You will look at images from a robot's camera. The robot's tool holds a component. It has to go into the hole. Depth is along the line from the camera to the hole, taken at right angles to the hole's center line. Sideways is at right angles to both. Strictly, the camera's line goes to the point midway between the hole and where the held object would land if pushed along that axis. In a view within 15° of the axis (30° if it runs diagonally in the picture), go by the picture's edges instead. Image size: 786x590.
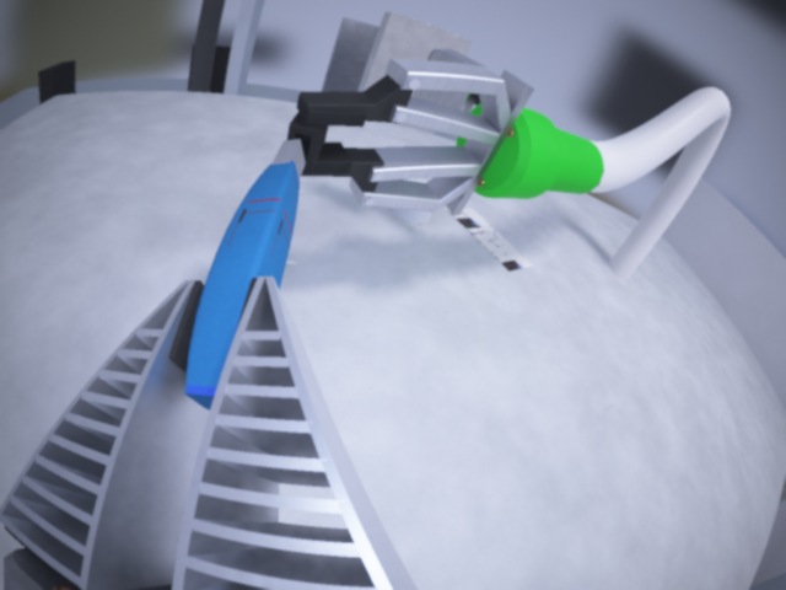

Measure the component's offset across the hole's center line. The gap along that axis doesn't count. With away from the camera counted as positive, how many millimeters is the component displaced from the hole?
-4 mm
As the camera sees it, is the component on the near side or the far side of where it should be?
the near side
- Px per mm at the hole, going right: 2.6
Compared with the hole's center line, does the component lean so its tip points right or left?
Left
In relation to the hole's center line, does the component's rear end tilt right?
Yes
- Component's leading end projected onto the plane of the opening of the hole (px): x=303, y=137
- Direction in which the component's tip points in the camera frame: [-0.01, -0.80, 0.60]
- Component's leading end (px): x=294, y=151
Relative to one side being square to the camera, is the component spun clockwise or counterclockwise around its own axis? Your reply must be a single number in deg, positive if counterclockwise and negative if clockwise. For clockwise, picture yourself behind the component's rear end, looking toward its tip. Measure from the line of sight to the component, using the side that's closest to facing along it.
+33
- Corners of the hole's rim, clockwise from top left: x=295, y=132, x=311, y=136, x=307, y=159, x=291, y=155
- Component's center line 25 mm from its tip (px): x=276, y=194
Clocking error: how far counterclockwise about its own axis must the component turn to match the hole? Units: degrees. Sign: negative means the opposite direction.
-20
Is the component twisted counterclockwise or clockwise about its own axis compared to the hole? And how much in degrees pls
20° counterclockwise
